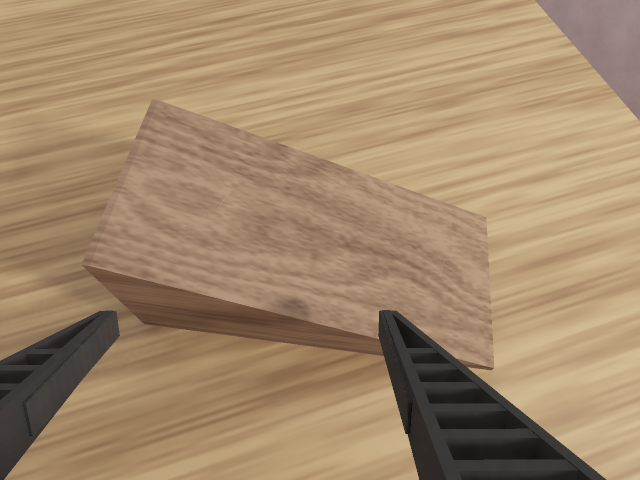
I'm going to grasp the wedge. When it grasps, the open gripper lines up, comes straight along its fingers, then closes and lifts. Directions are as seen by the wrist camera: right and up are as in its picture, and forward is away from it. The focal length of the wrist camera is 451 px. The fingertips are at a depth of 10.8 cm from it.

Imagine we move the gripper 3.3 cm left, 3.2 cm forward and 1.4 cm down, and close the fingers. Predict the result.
The fingers miss it, and close on air.

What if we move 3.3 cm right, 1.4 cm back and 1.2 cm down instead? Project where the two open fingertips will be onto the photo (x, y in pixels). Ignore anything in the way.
[248, 394] and [547, 393]

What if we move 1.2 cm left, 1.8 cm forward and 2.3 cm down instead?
[106, 393] and [329, 392]

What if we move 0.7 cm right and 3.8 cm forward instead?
[193, 301] and [385, 301]

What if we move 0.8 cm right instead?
[151, 323] and [411, 322]

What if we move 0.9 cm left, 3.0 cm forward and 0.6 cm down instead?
[132, 323] and [336, 323]

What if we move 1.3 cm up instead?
[118, 269] and [378, 269]
